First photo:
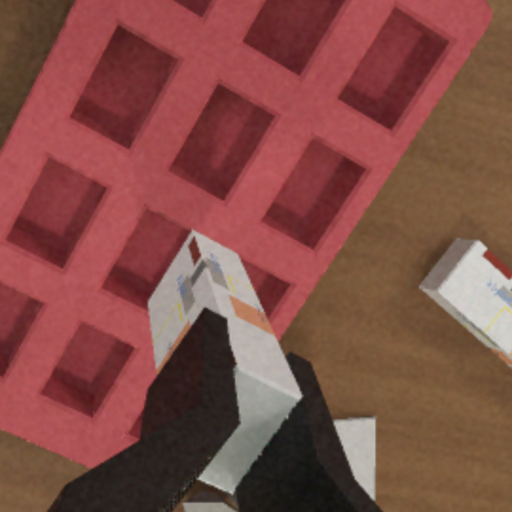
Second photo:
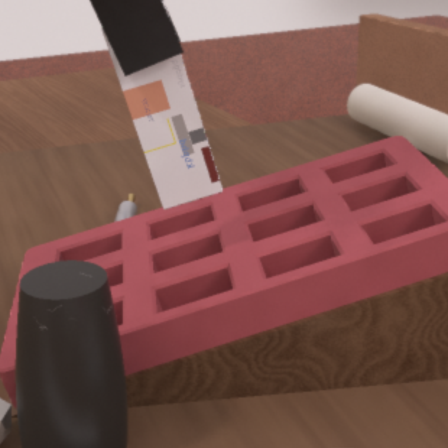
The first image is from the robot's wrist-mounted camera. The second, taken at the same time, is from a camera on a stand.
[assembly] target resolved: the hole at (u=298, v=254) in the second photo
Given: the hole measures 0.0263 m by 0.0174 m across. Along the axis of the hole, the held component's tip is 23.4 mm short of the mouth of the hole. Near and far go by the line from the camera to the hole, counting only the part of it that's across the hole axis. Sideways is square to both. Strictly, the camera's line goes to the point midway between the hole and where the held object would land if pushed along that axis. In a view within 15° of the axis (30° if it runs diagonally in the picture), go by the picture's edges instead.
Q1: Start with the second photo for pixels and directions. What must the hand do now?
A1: Shift the held component 30 mm to the right and 23 mm toward the viewer. Then push it straight in.
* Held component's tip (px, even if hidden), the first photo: [191, 277]
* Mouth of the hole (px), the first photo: [313, 196]
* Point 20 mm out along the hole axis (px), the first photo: [332, 217]
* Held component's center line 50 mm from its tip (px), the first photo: [219, 378]
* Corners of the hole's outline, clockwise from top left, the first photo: [313, 138], [367, 169], [314, 251], [261, 222]
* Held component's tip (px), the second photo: [192, 194]
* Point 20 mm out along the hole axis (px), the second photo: [284, 202]
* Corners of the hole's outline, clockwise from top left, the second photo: [258, 254], [329, 232], [341, 253], [266, 277]
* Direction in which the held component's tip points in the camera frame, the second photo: [0.25, 0.89, 0.39]
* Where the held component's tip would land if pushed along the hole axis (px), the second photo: [210, 250]
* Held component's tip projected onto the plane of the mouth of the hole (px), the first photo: [185, 247]

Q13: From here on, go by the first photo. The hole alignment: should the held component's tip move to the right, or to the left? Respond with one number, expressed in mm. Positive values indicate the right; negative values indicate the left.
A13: 37
